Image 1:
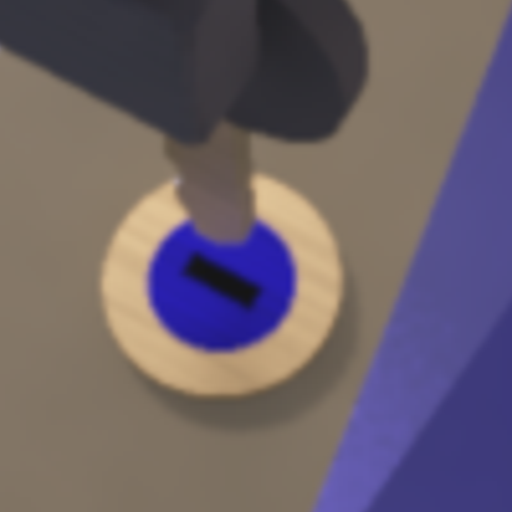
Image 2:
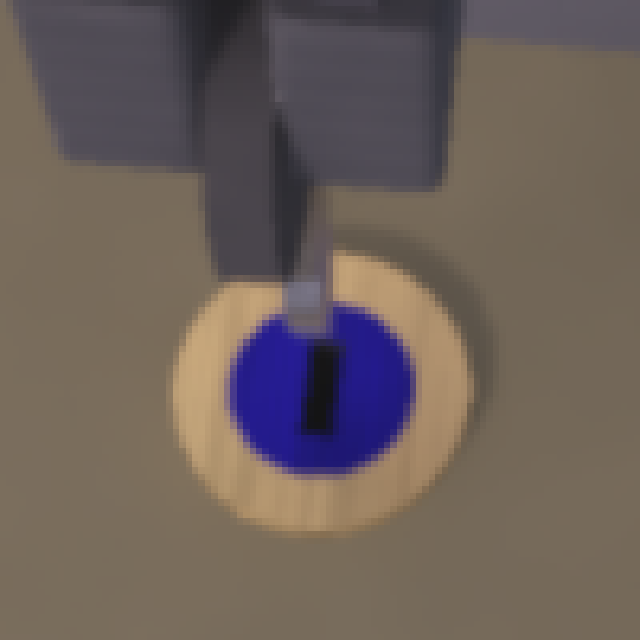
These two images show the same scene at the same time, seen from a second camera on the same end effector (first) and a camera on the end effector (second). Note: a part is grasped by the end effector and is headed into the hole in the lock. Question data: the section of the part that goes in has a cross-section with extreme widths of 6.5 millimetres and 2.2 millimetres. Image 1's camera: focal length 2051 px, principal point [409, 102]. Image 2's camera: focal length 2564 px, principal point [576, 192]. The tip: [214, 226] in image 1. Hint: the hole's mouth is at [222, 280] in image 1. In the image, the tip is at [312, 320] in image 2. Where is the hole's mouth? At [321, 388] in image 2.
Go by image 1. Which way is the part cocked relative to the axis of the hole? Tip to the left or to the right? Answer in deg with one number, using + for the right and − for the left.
0

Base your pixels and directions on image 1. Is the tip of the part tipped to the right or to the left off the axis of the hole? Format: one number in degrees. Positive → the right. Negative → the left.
0

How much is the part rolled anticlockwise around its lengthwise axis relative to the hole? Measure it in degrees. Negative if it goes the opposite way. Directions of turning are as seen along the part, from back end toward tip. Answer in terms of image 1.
0
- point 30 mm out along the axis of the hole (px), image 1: [203, 133]
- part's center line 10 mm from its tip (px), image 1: [207, 176]
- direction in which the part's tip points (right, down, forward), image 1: [-0.04, 0.42, 0.91]
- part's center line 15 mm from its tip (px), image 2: [300, 222]
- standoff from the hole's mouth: 12 mm
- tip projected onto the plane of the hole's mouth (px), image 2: [321, 389]
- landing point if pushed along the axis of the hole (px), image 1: [221, 280]
